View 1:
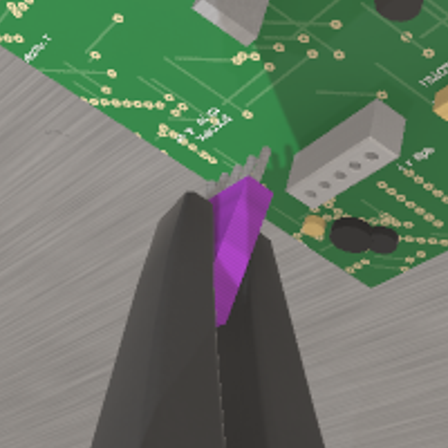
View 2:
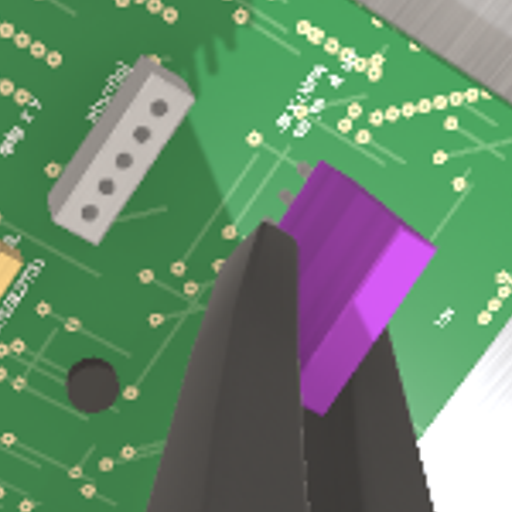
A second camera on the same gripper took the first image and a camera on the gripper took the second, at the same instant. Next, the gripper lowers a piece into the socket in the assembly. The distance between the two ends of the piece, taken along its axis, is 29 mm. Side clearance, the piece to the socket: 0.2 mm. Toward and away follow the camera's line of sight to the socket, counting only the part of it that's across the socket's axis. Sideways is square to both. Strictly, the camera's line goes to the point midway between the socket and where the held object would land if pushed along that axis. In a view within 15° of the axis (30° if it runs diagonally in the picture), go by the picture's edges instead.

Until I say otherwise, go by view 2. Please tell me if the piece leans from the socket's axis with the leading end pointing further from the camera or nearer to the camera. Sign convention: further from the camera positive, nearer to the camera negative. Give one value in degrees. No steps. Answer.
0.5
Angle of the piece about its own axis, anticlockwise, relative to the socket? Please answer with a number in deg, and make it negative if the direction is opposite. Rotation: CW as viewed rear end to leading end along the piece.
-0.4
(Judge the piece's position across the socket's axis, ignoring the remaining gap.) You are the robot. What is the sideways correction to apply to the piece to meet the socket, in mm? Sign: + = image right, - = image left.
-11 mm
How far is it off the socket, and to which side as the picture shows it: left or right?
11 mm to the right
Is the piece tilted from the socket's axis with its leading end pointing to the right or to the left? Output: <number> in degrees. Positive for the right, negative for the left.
-5.2
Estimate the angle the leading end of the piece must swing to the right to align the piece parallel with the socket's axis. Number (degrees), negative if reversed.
5.2
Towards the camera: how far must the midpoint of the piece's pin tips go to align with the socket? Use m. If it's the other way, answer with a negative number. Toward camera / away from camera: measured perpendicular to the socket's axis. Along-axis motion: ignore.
0.011
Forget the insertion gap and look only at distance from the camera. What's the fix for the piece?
Move it toward the camera.
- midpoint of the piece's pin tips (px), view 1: [239, 167]
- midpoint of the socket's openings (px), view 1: [339, 176]
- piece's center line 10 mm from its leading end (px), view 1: [217, 219]
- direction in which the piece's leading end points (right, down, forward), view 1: [0.36, -0.75, 0.56]
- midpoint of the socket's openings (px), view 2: [124, 161]
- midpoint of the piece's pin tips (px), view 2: [266, 222]
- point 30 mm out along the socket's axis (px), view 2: [167, 268]
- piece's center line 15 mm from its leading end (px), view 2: [311, 269]
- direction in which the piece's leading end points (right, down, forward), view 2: [-0.24, -0.28, 0.93]
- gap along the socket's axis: 0.007 m
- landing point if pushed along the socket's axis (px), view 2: [253, 200]
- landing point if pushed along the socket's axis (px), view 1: [248, 134]
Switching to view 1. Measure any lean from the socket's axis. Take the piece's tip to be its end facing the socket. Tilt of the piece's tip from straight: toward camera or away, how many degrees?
Toward, 3.0°
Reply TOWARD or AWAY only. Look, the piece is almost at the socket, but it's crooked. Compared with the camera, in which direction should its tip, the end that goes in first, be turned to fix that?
AWAY
